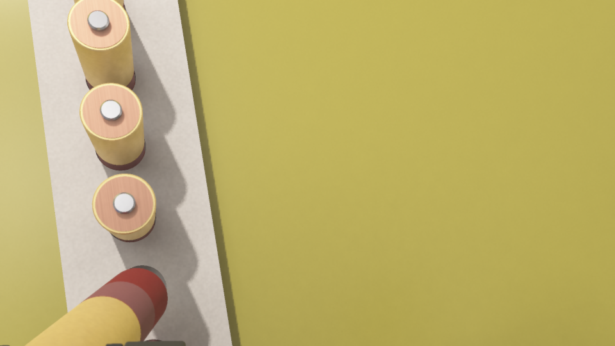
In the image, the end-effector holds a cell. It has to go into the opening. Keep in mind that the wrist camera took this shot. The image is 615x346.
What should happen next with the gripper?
Tilt the cell's back end 12.7° to the right and 11.8° toward the top of the picture, pivoting on its tip. Then slide it straight in.
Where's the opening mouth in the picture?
(141, 290)
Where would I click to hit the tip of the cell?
(137, 297)
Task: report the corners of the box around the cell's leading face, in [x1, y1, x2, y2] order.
[107, 268, 167, 326]
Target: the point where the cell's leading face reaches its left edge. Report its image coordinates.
(107, 296)
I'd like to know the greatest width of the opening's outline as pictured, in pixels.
53
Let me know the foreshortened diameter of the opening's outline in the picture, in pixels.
49
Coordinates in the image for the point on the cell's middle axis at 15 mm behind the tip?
(110, 325)
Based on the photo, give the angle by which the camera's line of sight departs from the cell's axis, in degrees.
20.5
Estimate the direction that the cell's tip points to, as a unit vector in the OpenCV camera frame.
[-0.04, -0.05, 1.00]
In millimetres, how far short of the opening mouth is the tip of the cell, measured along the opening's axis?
Unclear from nearly end-on: probably 26 to 41 mm. A side view would settle it.
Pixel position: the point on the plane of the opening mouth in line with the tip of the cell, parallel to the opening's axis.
(140, 290)
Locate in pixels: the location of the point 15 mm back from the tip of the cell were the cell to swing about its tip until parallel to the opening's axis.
(135, 303)
